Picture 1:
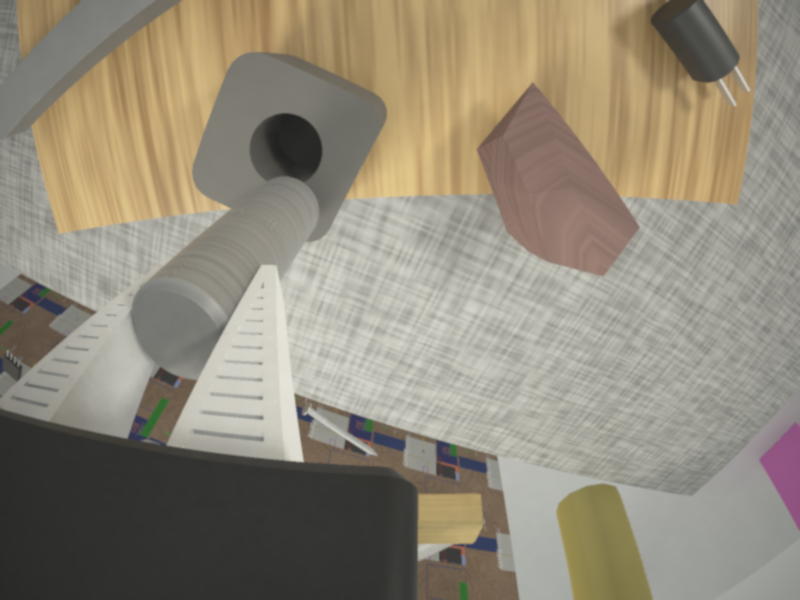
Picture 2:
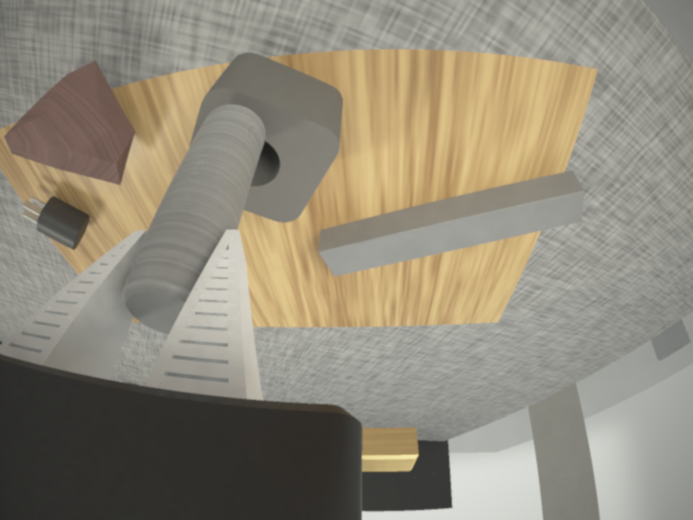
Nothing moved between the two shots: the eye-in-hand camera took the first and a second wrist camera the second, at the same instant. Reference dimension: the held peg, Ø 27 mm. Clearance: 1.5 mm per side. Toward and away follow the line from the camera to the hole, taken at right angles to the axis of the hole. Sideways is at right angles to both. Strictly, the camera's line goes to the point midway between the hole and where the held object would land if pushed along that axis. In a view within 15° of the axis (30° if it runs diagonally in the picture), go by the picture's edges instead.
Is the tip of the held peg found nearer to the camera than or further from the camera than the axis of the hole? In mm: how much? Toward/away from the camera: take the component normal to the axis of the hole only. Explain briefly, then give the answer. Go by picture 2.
Picture 2: leading end at [235, 129], hole at [249, 162]
Picture 1: leading end at [286, 208], hole at [285, 150]
Let g be the gap along the axis, d the offset away from picture 2's camera, and s the offset to the right in picture 2
s ≈ -11.5 mm
In picture 2 it looks -10.9 mm out along the axis: 0.62 g + 0.78 d + 0.04 s = -10.9
In picture 1 it looks 12.1 mm out along the axis: 0.33 g - 0.82 d + 0.47 s = 12.1
Solving: g = 6.7 mm, d = -18.7 mm
Answer: nearer, 18.7 mm

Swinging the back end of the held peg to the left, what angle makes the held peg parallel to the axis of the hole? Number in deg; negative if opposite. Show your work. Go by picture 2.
Leading end at [235, 129]
50 mm back along its center line: [200, 212]
If it were straight, that would be at [198, 210]
The difference has a component of 3.0 px to the right
At about 2.98 px/mm, that's 3.0 / 2.98 = 1.0 mm
Its back end leans asin(1.0 / 50) = 1° that way, so its leading end points to the left
Answer: 1
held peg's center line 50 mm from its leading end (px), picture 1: [239, 261]
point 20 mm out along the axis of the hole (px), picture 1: [269, 161]
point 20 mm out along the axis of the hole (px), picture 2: [239, 189]
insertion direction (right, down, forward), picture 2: [0.01, -0.78, 0.63]
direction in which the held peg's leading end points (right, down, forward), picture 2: [0.00, -0.79, 0.62]
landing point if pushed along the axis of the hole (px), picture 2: [239, 122]
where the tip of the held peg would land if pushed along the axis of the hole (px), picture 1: [291, 203]

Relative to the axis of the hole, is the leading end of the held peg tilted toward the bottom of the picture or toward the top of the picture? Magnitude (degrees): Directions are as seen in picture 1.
down, 1°

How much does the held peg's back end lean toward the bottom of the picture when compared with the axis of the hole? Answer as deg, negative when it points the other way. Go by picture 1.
-1
